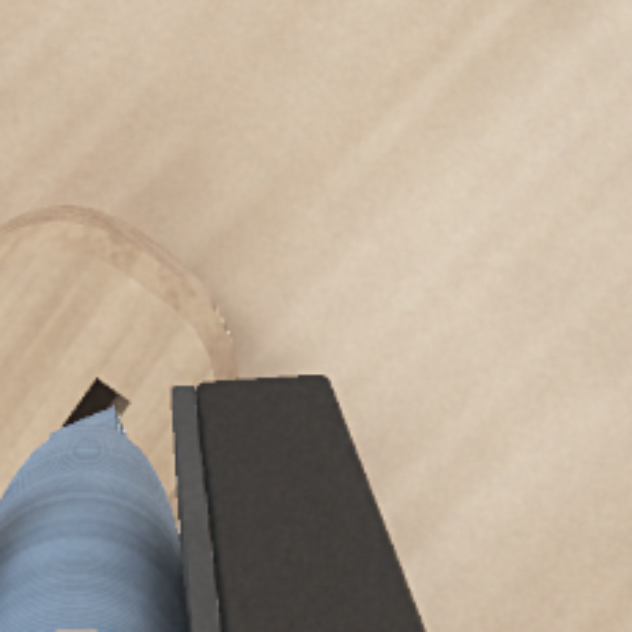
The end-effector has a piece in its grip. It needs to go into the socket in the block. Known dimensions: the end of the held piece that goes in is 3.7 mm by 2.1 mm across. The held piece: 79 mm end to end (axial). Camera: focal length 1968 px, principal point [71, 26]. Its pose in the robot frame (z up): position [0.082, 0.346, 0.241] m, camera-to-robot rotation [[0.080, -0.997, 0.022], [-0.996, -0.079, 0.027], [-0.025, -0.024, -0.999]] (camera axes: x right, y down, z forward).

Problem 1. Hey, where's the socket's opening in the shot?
[94, 417]

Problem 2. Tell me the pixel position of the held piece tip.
[90, 437]

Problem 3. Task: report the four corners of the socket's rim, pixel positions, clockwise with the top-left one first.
[96, 377], [131, 402], [91, 458], [57, 433]

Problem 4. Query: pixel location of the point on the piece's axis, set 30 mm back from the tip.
[78, 583]

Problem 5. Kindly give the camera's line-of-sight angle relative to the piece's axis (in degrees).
10°

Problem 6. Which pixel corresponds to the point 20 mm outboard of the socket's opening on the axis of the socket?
[88, 485]

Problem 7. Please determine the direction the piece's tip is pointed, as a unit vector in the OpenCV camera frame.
[0.02, 0.02, 1.00]

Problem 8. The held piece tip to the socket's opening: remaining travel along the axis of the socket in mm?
Hard to tell when looking along the axis: probably 12 to 25 mm. A look from the side would help.

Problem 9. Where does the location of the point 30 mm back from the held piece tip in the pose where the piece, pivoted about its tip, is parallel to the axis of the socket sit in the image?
[78, 583]

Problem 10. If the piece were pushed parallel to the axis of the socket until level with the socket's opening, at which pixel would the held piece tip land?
[94, 387]

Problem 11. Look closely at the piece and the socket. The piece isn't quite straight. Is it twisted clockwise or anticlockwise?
clockwise

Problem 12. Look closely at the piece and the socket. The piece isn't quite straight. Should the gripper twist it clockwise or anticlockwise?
anticlockwise

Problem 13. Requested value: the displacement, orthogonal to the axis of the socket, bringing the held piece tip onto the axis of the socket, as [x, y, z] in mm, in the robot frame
[-1.9, -0.1, 0.0]

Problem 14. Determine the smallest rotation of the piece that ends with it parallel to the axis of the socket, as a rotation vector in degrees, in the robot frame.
[0, 0, 0]

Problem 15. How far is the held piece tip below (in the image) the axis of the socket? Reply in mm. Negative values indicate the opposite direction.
-1.9

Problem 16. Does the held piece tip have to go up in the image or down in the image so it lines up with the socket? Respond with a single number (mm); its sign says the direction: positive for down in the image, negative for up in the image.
1.9

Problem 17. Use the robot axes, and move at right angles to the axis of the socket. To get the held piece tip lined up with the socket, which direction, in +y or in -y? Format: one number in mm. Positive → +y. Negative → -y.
-0.1

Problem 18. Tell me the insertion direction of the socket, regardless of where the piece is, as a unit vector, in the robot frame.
[0.00, 0.00, -1.00]

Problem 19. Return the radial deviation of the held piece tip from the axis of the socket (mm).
1.9 mm
